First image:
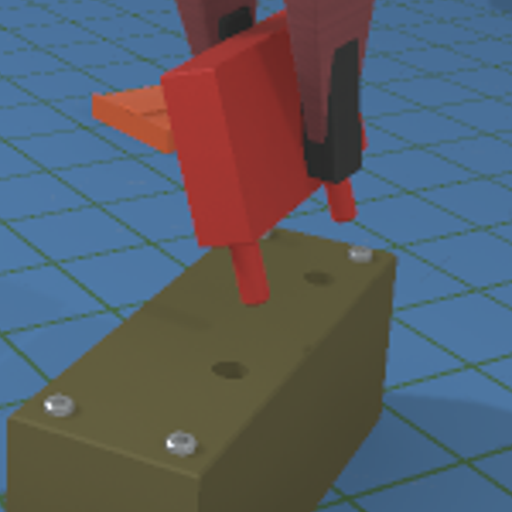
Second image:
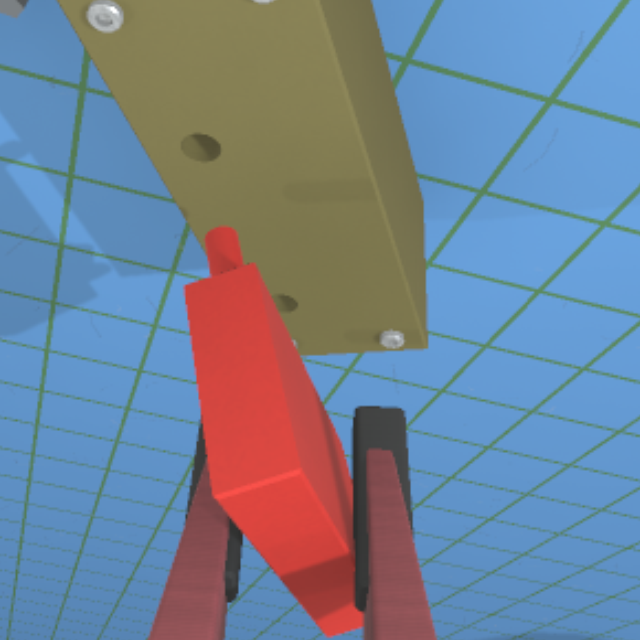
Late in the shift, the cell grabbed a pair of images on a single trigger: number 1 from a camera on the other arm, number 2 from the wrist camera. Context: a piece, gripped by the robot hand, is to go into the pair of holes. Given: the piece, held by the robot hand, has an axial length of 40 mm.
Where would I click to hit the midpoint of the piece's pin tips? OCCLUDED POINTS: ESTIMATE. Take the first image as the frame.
(303, 257)
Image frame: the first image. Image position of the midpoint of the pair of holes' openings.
(278, 321)
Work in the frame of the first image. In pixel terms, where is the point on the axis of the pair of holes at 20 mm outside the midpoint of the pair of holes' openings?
(287, 210)
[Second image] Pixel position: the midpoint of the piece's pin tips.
(259, 311)
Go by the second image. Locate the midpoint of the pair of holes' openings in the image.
(245, 234)
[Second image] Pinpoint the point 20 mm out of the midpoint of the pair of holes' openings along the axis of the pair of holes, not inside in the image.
(228, 348)
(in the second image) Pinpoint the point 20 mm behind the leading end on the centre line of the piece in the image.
(284, 425)
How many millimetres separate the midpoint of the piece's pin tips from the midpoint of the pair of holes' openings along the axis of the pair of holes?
7.7 mm
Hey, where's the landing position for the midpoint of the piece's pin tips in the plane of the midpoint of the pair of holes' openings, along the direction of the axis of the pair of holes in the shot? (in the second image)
(264, 271)
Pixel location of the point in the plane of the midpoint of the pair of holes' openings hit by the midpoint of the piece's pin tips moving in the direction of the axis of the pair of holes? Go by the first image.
(300, 298)
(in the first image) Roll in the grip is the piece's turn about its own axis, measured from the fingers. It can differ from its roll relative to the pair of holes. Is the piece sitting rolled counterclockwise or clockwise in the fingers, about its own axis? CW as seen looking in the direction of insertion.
counterclockwise
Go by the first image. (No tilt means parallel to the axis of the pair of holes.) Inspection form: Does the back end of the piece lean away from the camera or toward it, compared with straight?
The back end leans 6° away from the camera.
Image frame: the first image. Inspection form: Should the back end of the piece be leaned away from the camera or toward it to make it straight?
The back end should be leaned 6° toward the camera.
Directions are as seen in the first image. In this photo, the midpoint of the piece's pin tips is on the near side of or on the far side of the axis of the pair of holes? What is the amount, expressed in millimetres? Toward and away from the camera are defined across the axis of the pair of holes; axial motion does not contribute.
9.7 mm to the far side
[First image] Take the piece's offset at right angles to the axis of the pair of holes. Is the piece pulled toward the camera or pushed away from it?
pushed
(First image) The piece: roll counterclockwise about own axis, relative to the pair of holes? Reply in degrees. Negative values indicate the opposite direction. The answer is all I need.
-1
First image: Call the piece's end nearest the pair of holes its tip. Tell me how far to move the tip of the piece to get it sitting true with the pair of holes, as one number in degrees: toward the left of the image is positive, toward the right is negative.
16°
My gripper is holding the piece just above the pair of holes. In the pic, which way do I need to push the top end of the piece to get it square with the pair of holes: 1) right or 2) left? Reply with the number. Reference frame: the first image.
1
